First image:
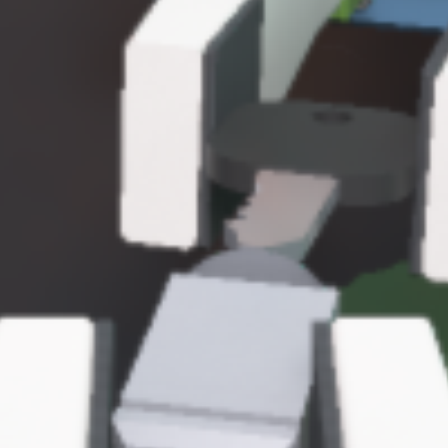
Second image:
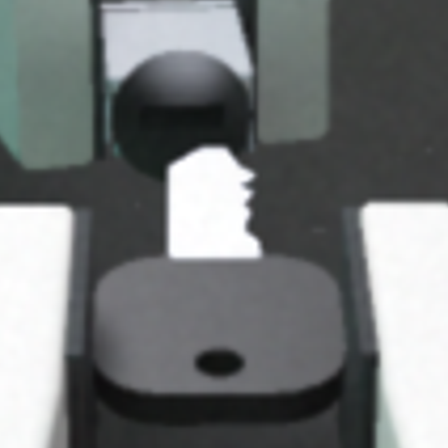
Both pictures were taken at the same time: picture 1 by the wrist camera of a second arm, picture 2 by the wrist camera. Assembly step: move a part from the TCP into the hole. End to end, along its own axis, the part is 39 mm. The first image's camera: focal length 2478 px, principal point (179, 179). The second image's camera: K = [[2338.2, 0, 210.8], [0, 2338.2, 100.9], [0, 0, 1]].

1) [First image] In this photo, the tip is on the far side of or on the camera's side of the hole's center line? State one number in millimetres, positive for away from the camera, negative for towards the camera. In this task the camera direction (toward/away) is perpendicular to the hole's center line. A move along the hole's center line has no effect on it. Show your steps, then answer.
The first image: tip at (251, 256), hole at (255, 322)
The second image: tip at (213, 160), hole at (181, 117)
Let g be the gap along the axis, d the offset away from the first image's camera, and s the offset to the right in the first image
s ≈ -2.1 mm
In the first image it looks 5.2 mm out along the axis: 0.53 g - 0.85 d - 0.01 s = 5.2
In the second image it looks 4.3 mm out along the axis: 0.36 g + 0.92 d + 0.13 s = 4.3
Solving: g = 10.9 mm, d = 0.7 mm
Answer: 0.7
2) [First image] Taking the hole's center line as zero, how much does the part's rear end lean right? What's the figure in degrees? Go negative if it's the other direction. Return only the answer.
5
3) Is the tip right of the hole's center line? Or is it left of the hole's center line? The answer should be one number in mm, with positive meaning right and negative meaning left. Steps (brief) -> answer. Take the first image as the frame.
Tip at (251, 256), hole at (255, 322)
Gap along the axis ≈ 11.0 mm
Pushed straight in, it lands at (228, 320)
Its miss has a component of 25.8 px left
Scale that way ≈ 12.2 px/mm
Offset = 25.8 / 12.2 = 2.1 mm
Answer: -2.1
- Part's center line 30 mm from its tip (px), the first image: (322, 146)
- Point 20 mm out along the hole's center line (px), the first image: (293, 210)
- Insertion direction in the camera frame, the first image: [-0.20, 0.45, -0.87]
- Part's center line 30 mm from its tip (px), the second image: (218, 346)
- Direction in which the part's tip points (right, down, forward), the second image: [-0.01, -0.47, 0.88]
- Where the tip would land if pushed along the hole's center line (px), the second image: (204, 117)
